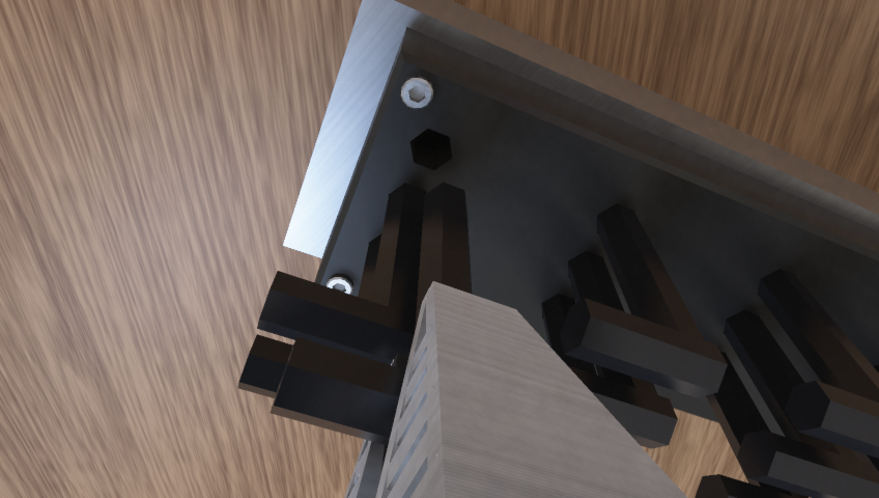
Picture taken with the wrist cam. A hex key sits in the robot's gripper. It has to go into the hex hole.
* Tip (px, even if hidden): (446, 201)
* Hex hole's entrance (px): (431, 149)
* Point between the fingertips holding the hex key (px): (447, 344)
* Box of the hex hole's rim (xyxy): [410, 129, 451, 169]
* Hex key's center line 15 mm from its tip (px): (445, 243)
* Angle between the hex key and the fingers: 0 degrees
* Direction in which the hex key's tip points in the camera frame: [0.00, -0.54, 0.84]
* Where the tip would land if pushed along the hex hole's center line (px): (446, 178)
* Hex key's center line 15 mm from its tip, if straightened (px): (445, 243)
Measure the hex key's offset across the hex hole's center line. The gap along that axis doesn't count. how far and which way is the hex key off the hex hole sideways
3 mm right
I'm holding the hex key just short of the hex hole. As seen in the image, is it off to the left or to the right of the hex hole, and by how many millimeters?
To the right, 3 mm
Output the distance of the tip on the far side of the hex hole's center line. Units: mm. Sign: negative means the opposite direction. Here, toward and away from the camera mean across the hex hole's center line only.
6
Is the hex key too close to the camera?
No.
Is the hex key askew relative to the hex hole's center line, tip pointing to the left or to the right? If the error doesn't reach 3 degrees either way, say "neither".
neither
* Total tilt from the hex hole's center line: 0 degrees
